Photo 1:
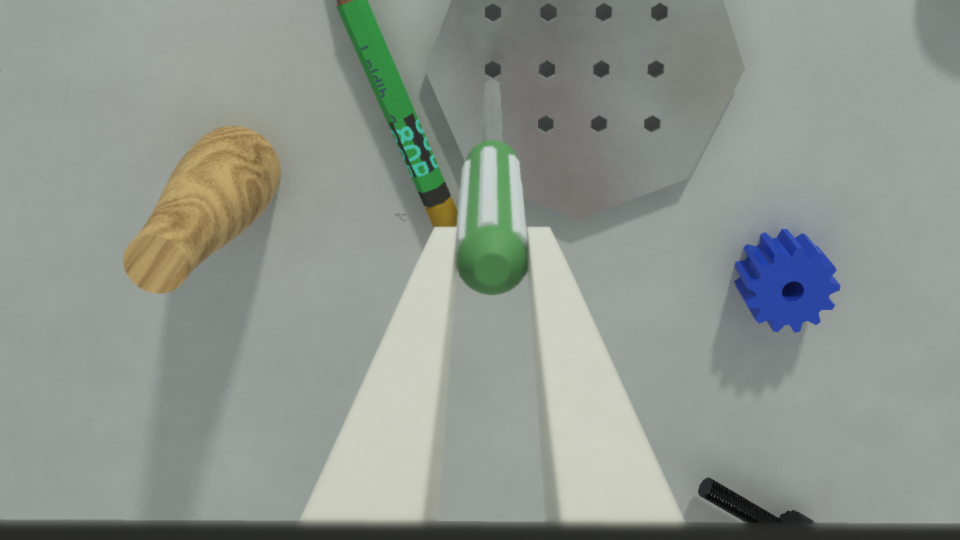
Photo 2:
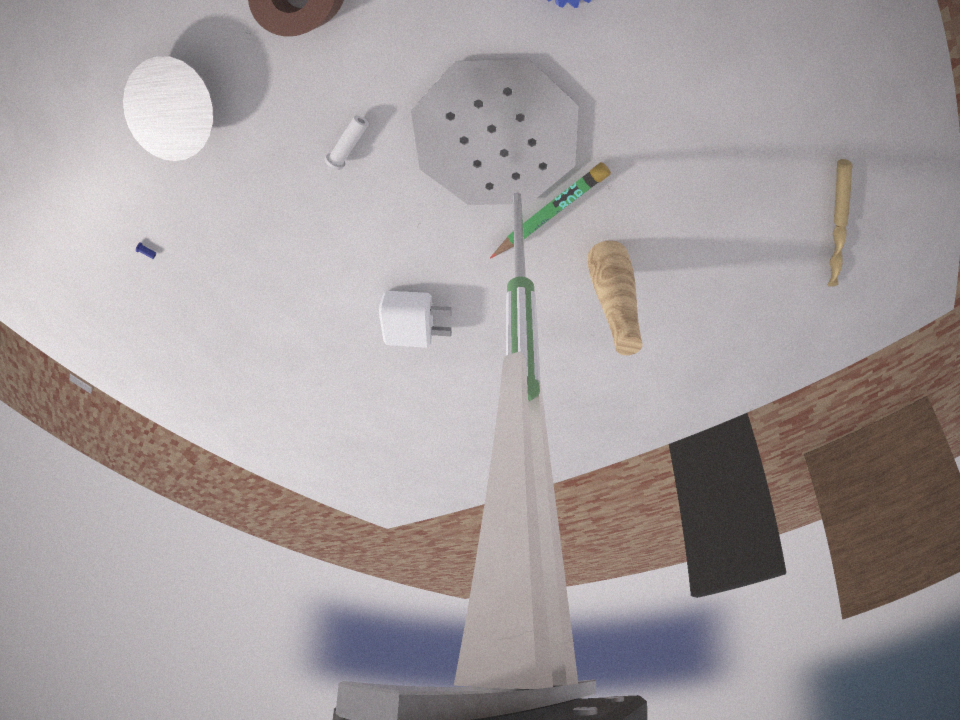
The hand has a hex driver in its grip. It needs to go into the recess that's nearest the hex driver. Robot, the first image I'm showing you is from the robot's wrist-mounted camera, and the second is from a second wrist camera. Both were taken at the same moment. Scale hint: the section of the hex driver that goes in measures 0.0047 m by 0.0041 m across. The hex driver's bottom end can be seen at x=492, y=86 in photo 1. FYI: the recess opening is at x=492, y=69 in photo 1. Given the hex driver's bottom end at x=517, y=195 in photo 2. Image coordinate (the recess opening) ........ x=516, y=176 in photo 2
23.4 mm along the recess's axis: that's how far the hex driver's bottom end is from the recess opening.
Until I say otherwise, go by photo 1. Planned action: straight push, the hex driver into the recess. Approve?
Yes. It's lined up and straight, so push it straight in.
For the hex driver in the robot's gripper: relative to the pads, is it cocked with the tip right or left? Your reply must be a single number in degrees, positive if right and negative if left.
0
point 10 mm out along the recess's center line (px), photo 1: x=492, y=76
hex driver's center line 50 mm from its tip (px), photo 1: x=492, y=131
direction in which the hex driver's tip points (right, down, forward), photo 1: [0.01, -0.39, 0.92]
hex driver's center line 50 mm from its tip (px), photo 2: x=519, y=247
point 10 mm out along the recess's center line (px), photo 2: x=516, y=184
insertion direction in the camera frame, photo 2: [0.05, -0.77, 0.63]
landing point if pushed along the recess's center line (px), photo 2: x=516, y=176
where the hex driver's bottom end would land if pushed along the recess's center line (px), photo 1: x=492, y=70
